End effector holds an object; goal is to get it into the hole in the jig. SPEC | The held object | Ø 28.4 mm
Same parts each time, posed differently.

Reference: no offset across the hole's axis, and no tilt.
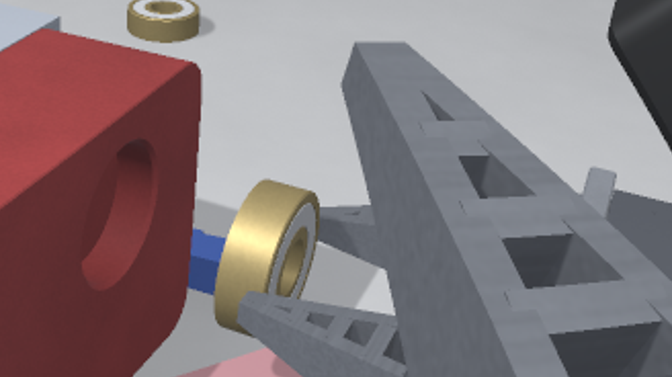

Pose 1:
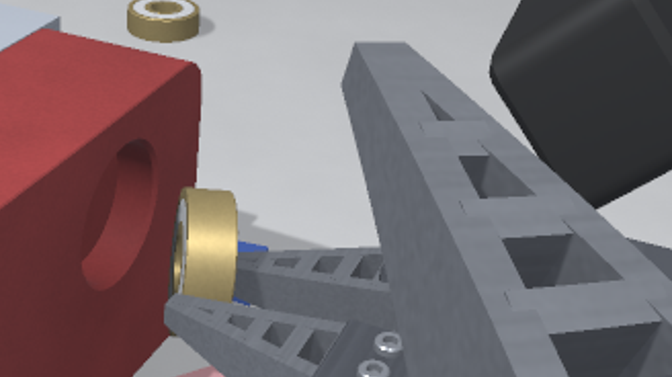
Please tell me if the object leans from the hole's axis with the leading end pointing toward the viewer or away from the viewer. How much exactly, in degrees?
Toward, 27 degrees

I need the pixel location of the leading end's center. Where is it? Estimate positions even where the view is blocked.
[177, 262]

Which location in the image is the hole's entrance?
[121, 215]

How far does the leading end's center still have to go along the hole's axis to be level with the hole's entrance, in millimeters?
13.8 mm
